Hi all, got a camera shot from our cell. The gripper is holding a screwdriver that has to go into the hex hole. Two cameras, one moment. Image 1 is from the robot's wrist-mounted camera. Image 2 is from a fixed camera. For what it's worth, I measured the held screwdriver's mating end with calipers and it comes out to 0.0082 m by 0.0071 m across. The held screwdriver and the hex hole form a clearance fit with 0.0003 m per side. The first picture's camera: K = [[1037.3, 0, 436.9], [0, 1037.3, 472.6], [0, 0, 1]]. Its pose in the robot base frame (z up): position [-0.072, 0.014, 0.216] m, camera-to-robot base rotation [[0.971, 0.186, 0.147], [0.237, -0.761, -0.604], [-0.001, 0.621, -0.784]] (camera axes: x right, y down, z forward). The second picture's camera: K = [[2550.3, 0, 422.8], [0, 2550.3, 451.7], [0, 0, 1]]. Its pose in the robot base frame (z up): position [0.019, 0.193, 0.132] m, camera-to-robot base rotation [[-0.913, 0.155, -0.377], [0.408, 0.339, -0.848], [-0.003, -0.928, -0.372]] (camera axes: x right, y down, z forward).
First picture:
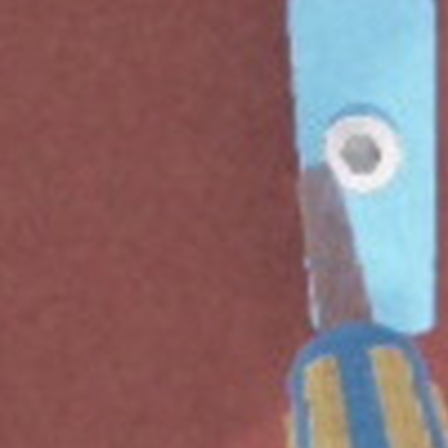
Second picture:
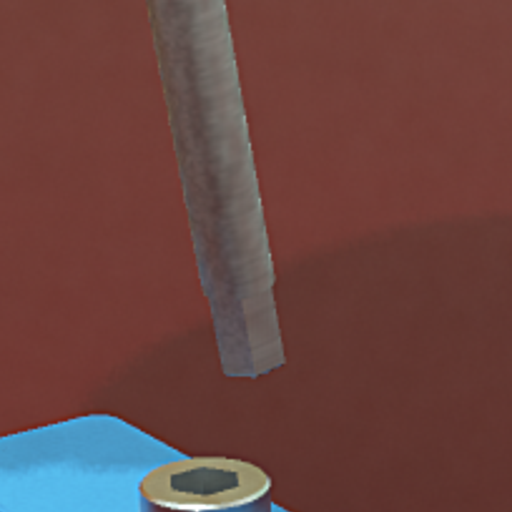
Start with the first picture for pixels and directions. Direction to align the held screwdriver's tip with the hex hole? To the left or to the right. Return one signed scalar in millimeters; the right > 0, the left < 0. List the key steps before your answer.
Tip at (318, 180), hex hole at (361, 155)
Gap along the axis ≈ 12.7 mm
Pushed straight in, it lands at (324, 154)
Its miss has a component of 36.5 px to the left
Scale that way ≈ 5.23 px/mm
Offset = 36.5 / 5.23 = 7.0 mm
Answer: 7.0
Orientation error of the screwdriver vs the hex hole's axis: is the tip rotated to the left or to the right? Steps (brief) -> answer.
Tip at (318, 180)
50 mm back along its center line: (345, 316)
If it were straight, that would be at (287, 317)
The difference has a component of 56.5 px to the right
At about 6.91 px/mm, that's 56.5 / 6.91 = 8.2 mm
Its back end leans asin(8.2 / 50) = 9° that way, so its tip points to the left
Answer: left
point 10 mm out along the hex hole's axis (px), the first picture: (358, 175)
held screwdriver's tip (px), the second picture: (253, 364)
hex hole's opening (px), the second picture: (204, 481)
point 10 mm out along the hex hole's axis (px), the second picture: (201, 399)
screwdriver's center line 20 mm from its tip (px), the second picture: (223, 203)
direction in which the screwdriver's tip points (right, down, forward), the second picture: [0.14, 0.88, 0.46]
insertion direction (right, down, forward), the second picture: [0.00, 0.93, 0.37]
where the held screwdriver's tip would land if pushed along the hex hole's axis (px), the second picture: (256, 467)
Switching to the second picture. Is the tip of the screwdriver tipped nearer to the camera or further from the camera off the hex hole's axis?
further
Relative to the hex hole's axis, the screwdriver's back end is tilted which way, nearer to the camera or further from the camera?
nearer
